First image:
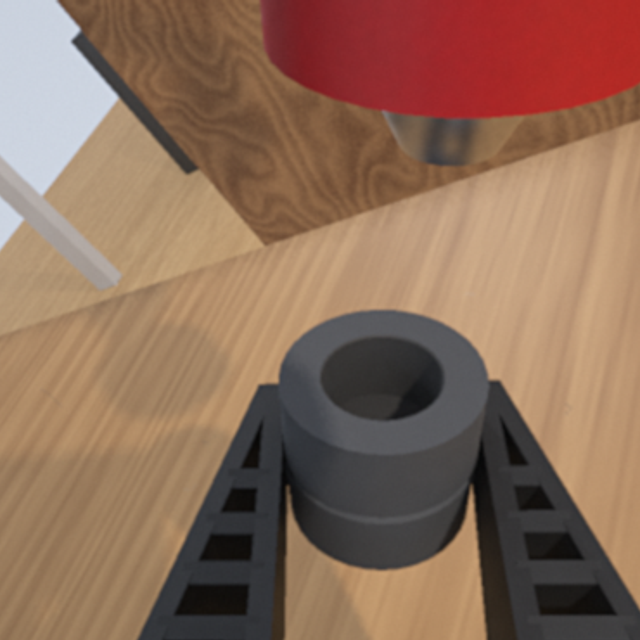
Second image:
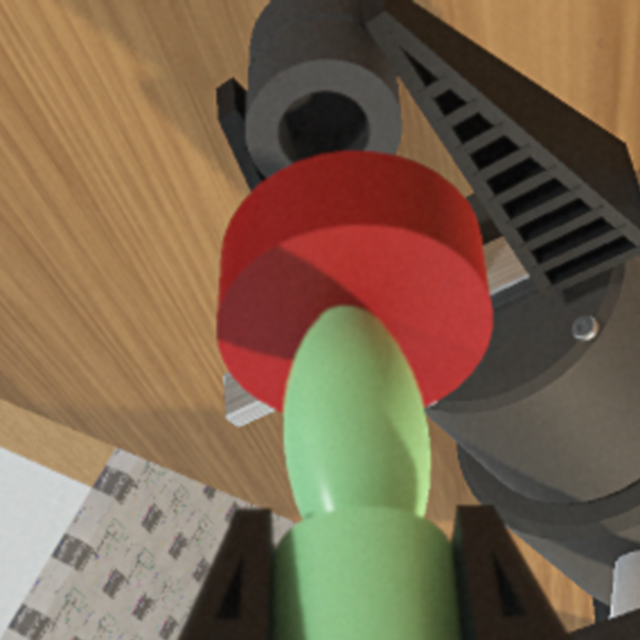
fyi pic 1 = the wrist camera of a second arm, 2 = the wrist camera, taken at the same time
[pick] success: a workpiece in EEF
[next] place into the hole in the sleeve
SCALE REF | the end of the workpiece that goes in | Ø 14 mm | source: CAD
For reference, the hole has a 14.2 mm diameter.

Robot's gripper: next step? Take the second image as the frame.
Move the workpiece 3 mm left and 6 mm away from the camera. Then push it straight in.
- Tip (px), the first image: x=449, y=140
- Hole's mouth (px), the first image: x=382, y=375
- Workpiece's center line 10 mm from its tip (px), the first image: x=460, y=30
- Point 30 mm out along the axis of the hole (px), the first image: x=390, y=131
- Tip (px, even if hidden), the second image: x=347, y=212
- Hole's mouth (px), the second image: x=323, y=133
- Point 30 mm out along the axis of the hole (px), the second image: x=326, y=264
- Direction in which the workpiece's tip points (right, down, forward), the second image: [0.02, -0.83, 0.55]
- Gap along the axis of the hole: 27 mm
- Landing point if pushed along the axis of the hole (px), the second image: x=342, y=96
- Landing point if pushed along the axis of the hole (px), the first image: x=429, y=353

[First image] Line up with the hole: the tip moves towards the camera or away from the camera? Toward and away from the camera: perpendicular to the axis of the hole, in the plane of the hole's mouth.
Towards

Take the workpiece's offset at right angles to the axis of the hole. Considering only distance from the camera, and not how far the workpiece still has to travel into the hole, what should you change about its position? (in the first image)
Move it closer to the camera

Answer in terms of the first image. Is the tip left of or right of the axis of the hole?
Right

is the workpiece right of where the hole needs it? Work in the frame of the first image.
yes
